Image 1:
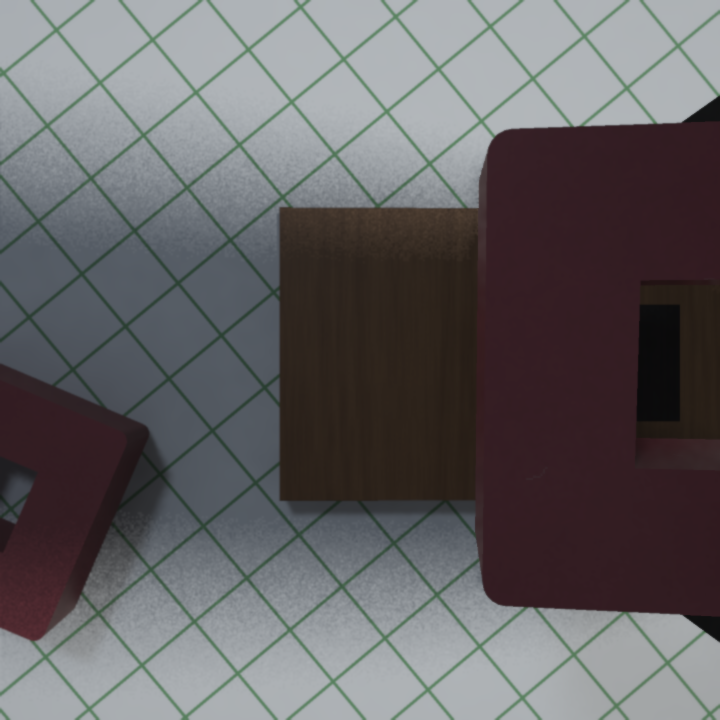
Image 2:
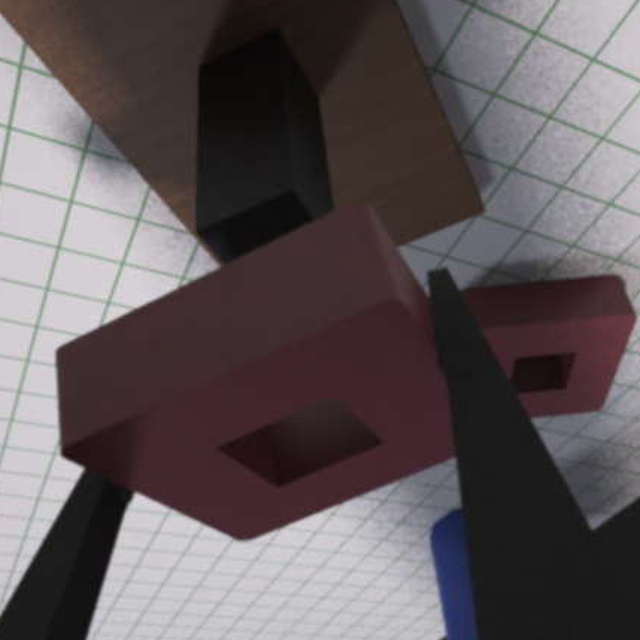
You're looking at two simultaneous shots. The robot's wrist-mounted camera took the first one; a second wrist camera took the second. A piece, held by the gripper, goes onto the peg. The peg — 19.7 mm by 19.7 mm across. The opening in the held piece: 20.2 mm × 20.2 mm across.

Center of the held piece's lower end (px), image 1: (679, 362)
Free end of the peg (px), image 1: (621, 363)
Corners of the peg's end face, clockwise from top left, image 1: (563, 304), (679, 304), (679, 421), (563, 421)
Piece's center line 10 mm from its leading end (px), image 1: (709, 369)
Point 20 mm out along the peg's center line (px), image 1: (680, 363)
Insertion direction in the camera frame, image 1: [-0.02, 0.00, 1.00]
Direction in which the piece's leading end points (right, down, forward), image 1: [0.12, -0.08, 0.99]
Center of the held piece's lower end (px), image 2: (283, 355)
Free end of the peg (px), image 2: (270, 246)
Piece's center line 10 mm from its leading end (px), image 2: (294, 405)
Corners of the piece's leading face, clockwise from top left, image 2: (47, 350), (363, 194), (469, 359), (229, 463)
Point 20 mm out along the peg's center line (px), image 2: (275, 328)
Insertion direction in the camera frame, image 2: [-0.11, -0.79, 0.61]
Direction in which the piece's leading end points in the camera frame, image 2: [-0.24, -0.82, 0.52]
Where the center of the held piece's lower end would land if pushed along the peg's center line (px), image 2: (276, 254)
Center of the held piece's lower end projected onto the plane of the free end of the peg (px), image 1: (607, 362)
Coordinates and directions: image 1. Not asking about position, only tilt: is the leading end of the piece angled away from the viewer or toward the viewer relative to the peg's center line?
Away
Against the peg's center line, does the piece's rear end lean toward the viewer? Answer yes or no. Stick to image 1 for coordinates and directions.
Yes
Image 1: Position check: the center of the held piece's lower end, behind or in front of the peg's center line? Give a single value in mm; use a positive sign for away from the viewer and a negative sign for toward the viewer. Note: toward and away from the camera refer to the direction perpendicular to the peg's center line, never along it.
-2.3
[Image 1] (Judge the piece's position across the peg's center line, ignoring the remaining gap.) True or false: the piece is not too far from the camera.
True
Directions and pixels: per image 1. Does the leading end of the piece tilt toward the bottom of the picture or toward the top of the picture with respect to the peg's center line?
Up
